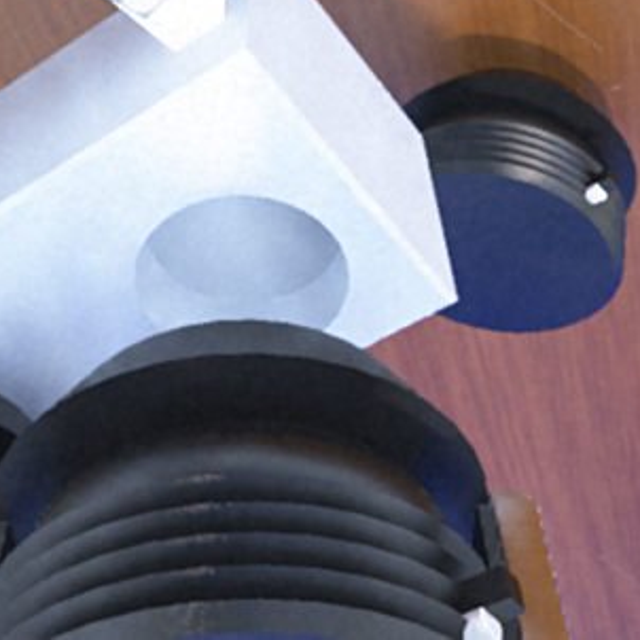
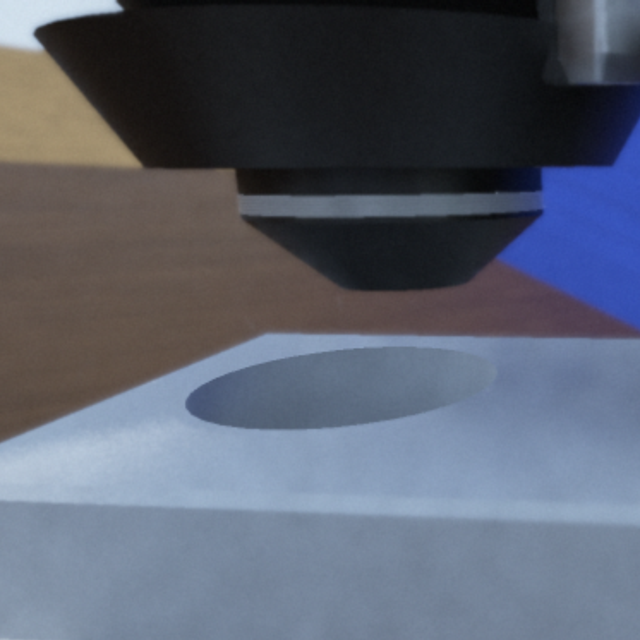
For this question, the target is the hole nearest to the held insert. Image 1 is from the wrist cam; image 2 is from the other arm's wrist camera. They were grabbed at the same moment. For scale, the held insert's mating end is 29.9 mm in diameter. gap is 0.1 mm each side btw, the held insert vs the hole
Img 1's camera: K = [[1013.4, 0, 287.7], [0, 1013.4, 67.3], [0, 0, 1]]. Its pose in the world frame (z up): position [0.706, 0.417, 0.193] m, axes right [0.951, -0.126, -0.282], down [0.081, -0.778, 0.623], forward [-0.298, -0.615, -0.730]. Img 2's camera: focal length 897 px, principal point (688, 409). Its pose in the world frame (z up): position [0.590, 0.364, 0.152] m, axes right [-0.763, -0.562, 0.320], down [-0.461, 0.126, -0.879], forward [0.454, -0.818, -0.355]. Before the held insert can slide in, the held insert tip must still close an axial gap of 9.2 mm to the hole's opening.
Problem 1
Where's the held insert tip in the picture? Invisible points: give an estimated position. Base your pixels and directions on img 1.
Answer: (241, 370)
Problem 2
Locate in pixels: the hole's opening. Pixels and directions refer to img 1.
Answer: (242, 281)
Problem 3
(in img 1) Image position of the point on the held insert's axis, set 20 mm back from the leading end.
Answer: (241, 503)
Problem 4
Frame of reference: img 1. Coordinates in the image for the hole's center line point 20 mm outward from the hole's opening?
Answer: (237, 392)
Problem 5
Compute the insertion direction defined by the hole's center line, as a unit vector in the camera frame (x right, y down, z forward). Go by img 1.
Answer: [-0.01, -0.50, 0.86]
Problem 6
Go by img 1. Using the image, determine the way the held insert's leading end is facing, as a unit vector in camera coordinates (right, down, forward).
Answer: [-0.04, -0.54, 0.84]
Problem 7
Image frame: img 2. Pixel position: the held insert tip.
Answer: (405, 283)
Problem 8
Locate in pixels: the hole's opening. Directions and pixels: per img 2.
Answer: (349, 381)
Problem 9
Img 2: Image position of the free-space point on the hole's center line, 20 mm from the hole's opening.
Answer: (322, 183)
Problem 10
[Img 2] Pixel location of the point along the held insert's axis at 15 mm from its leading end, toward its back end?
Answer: (392, 136)
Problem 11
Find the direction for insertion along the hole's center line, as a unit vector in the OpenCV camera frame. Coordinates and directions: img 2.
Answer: [0.01, 0.95, 0.31]
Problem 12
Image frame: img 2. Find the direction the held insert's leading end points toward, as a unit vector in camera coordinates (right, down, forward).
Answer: [0.01, 0.97, 0.26]
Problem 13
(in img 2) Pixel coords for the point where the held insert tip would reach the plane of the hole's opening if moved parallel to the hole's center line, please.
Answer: (414, 366)
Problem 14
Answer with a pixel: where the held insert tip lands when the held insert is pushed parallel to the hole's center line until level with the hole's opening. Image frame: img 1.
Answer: (243, 321)
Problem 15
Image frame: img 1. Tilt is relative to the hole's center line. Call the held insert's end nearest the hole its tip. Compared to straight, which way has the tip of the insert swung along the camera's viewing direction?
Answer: Toward the camera
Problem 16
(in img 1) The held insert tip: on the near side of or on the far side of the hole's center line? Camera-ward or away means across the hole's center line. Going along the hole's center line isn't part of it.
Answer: Far side
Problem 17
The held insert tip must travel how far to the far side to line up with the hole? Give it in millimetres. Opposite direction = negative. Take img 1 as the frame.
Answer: -7.7
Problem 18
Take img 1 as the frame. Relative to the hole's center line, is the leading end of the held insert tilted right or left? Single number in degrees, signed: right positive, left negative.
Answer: -2
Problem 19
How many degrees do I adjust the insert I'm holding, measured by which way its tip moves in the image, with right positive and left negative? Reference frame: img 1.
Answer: 2°
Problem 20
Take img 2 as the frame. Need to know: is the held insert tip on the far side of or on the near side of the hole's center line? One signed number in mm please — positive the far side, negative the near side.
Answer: 3.6
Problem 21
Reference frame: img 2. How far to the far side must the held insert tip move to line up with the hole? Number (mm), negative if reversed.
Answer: -3.6
